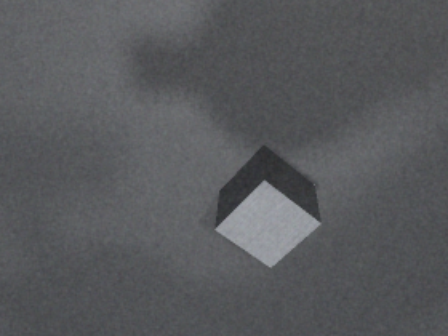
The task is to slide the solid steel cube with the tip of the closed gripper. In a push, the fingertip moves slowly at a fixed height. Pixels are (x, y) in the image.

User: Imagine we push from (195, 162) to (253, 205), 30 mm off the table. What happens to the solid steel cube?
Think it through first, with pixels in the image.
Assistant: In the image, it goes mostly right.
The center of mass is at (267, 206). Projected to the push's height, it's at (267, 216).
The push's line passes through the center of mass.
Pushing right, through the center of mass, slides it with almost no turn.
Answer: It slides along with almost no turn.
